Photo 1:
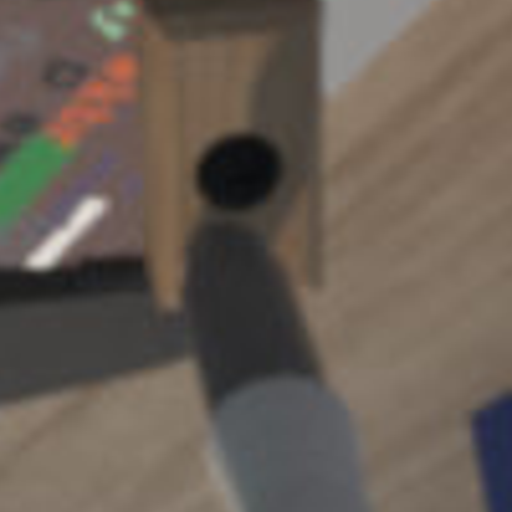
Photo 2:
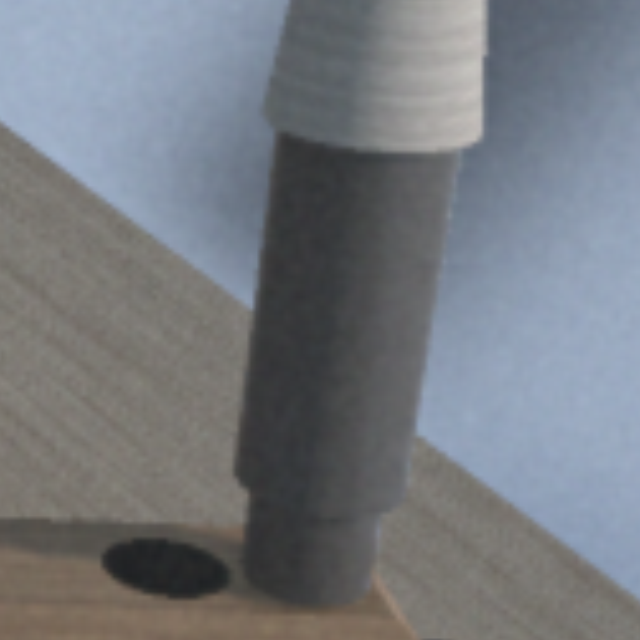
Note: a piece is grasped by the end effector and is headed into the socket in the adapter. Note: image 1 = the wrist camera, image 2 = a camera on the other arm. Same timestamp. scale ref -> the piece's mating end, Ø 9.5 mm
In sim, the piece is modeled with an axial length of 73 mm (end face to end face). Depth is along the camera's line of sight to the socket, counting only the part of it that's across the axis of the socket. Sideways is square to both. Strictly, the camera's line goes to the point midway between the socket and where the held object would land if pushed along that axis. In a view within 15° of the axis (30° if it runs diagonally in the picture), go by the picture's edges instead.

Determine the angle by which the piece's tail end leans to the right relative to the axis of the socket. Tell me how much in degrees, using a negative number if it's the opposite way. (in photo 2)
0
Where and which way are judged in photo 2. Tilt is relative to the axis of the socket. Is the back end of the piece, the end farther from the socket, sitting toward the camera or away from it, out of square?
Toward the camera
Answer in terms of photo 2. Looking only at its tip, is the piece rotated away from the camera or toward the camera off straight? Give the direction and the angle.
Away from the camera, 2°
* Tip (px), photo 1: [224, 256]
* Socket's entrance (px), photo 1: [238, 172]
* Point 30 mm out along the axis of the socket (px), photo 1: [298, 314]
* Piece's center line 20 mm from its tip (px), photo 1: [253, 352]
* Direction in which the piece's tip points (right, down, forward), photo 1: [0.00, -0.46, 0.89]
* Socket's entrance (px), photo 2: [165, 567]
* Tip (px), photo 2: [304, 576]
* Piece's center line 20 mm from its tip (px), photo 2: [339, 332]
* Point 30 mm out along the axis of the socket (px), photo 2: [206, 193]
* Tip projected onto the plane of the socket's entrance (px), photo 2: [303, 584]
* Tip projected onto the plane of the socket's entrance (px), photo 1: [222, 253]
